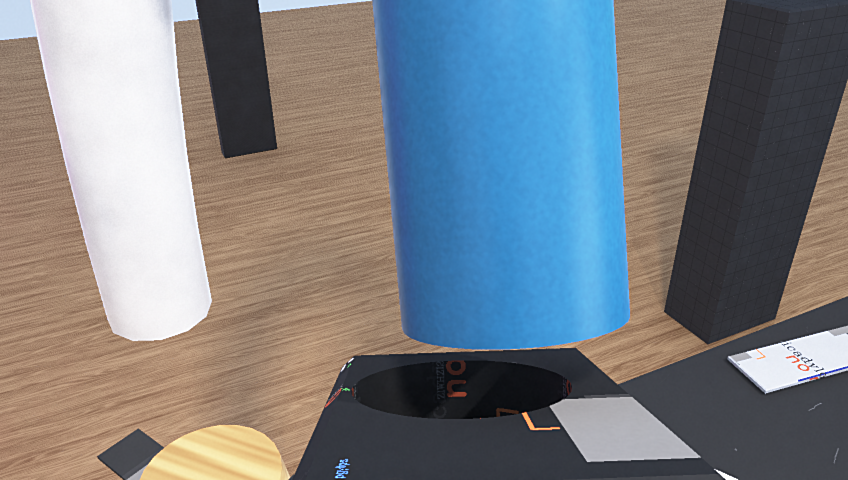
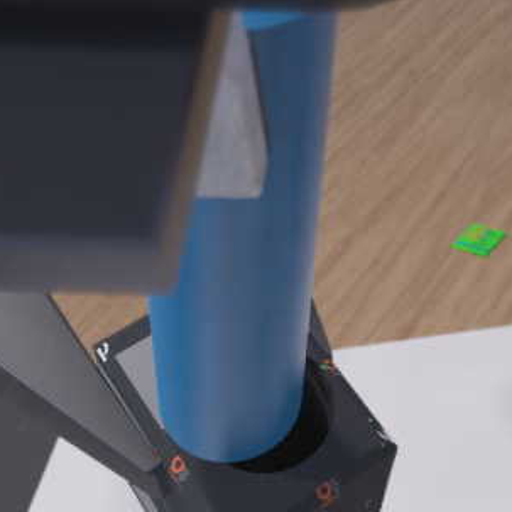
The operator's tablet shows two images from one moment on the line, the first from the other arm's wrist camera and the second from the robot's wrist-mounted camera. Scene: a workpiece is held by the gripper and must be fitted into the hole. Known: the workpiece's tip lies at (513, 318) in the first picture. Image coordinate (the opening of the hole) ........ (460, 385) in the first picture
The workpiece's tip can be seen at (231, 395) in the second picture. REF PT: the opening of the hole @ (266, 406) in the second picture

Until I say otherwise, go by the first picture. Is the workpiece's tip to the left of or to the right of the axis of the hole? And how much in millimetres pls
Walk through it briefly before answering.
Tip at (513, 318), hole at (460, 385)
Gap along the axis ≈ 9.2 mm
Pushed straight in, it lands at (515, 388)
Its miss has a component of 54.4 px to the right
Scale that way ≈ 7.68 px/mm
Offset = 54.4 / 7.68 = 7.1 mm
Answer: 7.1 mm right
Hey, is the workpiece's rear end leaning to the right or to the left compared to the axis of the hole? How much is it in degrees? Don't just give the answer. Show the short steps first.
Tip at (513, 318)
30 mm back along its center line: (496, 80)
If it were straight, that would be at (507, 81)
The difference has a component of 11.5 px to the left
At about 8.09 px/mm, that's 11.5 / 8.09 = 1.4 mm
Its rear end leans asin(1.4 / 30) = 3° that way, so its tip points to the right
Answer: 3° left
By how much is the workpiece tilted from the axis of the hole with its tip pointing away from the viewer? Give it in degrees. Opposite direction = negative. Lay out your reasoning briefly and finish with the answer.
If it were straight, the workpiece would be seen about 80° from end-on
It's seen about 77° from end-on
Its rear end leans 80 - 77 = 3° toward the viewer, so its tip points away from the viewer
Answer: 3
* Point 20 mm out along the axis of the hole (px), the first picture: (456, 234)
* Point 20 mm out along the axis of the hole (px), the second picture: (267, 363)
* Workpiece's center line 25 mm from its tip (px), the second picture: (230, 328)
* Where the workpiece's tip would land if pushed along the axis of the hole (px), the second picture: (231, 413)
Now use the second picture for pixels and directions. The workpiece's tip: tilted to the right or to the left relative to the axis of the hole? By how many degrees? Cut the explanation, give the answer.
1° left
